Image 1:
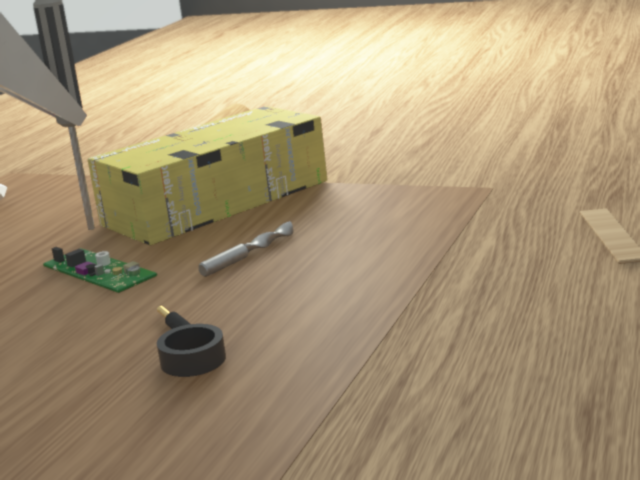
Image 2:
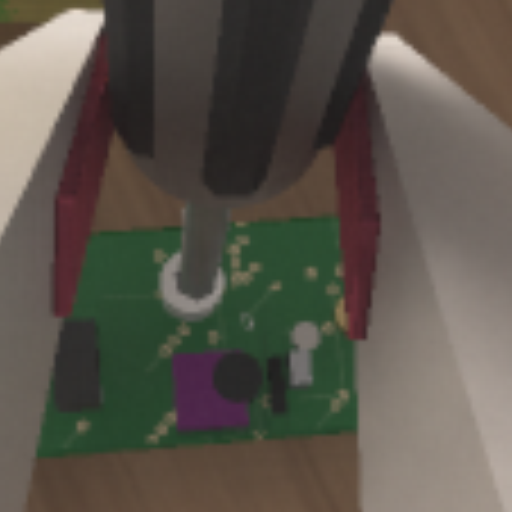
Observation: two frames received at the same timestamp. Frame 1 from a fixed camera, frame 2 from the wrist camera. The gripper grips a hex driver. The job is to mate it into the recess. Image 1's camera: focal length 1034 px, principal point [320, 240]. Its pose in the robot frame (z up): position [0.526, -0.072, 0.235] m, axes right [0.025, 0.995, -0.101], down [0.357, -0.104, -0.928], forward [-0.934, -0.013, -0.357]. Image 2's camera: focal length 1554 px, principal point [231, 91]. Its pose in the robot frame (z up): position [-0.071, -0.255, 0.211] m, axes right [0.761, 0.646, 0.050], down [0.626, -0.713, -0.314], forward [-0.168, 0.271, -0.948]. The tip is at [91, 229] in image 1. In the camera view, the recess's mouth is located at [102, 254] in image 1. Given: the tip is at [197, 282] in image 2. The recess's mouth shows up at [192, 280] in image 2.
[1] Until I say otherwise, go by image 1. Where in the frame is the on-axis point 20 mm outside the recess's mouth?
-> [96, 224]

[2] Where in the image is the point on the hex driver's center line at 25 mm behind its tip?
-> [84, 191]

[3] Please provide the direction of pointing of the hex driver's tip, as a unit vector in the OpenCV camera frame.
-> [0.10, 0.93, 0.36]

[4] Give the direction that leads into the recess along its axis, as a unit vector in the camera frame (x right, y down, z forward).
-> [0.10, 0.93, 0.36]

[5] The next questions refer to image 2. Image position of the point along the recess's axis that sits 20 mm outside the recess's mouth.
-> [196, 248]

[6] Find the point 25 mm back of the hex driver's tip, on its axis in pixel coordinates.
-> [204, 236]

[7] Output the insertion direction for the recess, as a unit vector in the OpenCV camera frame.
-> [-0.05, 0.31, 0.95]

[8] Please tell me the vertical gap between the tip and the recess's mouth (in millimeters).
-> 18.6

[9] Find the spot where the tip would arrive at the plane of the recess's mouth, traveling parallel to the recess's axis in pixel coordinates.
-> [193, 310]

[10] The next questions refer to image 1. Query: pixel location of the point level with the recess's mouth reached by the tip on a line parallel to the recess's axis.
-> [96, 256]

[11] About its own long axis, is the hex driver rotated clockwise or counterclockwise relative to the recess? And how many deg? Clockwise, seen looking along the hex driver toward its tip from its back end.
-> Can't tell exactly from this view: somewhere between 29.0° clockwise and 2.0° counterclockwise. A closer look or another angle would help.

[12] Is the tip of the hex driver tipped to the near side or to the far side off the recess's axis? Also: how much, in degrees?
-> 0.0°

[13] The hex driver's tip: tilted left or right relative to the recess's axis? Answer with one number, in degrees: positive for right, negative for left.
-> 0.0

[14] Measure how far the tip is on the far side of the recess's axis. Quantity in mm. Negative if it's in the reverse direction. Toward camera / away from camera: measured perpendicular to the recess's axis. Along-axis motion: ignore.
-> -2.0

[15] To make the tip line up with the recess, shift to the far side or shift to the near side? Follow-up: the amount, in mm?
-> 2.0 mm to the far side

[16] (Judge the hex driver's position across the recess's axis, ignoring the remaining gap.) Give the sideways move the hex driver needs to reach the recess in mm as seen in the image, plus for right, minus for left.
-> +3.5 mm

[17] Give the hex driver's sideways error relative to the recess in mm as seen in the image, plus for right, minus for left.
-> -3.5 mm
